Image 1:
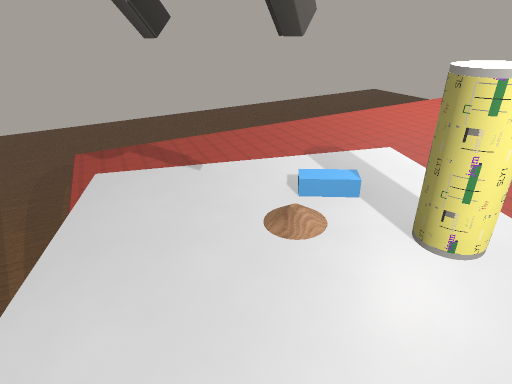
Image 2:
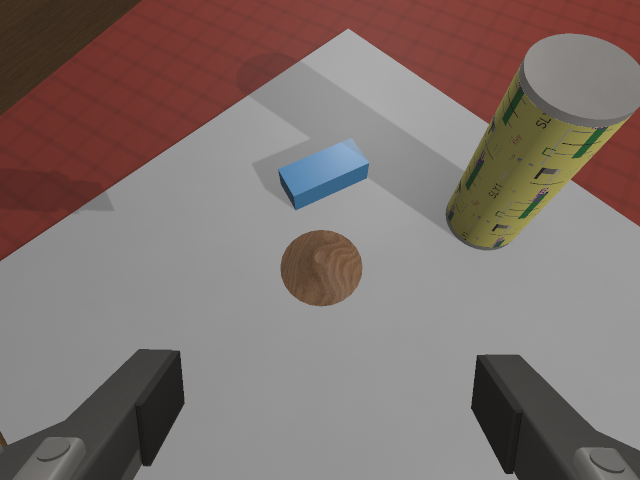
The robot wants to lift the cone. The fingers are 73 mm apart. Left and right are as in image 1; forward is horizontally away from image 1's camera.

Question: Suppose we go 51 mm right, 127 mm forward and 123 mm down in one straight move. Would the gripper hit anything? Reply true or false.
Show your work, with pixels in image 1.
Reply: Path of the gripper's tip: [217, 25] to [292, 164]
Height above the table: 160 mm to 37 mm
Nothing is in the way.
Answer: false
